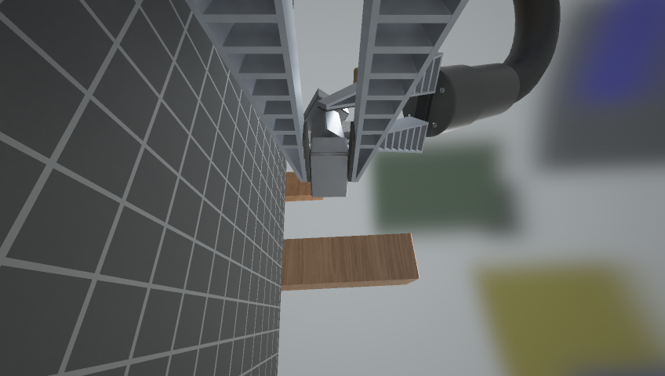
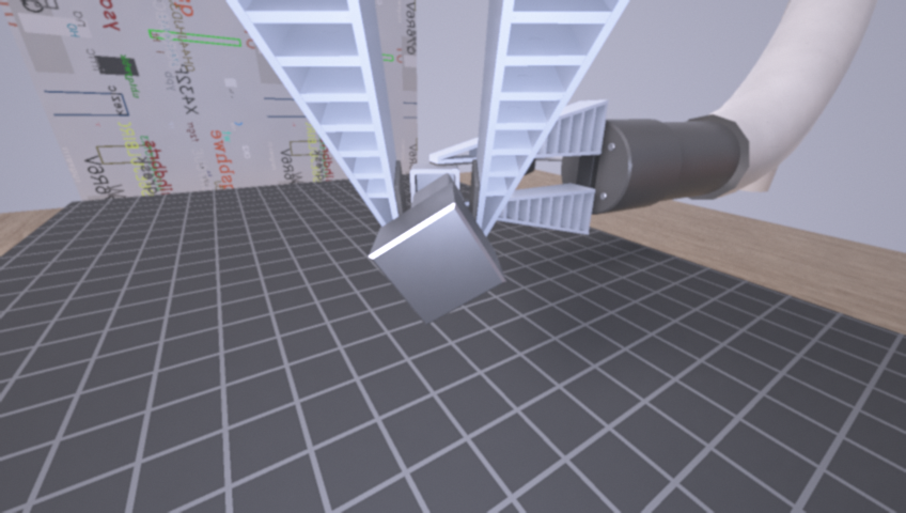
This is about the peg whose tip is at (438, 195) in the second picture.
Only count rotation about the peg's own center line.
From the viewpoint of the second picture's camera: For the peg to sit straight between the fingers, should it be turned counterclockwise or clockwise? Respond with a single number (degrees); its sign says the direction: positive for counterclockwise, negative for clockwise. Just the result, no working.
-32
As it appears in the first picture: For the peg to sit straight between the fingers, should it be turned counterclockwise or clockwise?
counterclockwise
